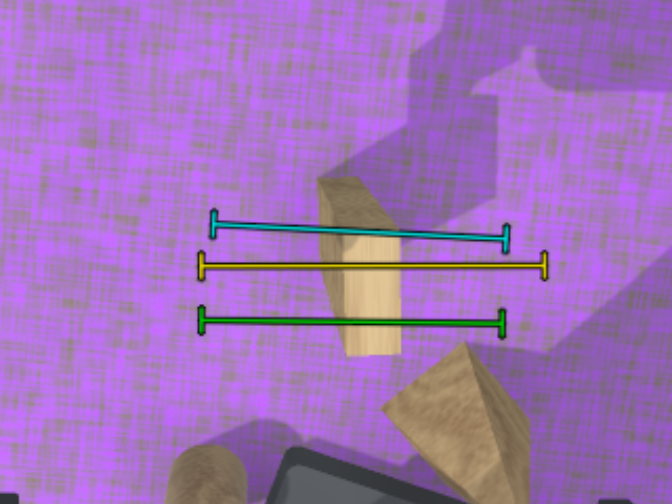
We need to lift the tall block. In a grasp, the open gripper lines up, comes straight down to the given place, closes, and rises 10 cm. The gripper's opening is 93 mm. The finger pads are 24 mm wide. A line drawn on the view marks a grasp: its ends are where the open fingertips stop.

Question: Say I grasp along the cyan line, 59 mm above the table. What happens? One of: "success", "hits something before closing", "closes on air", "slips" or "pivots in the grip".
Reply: success
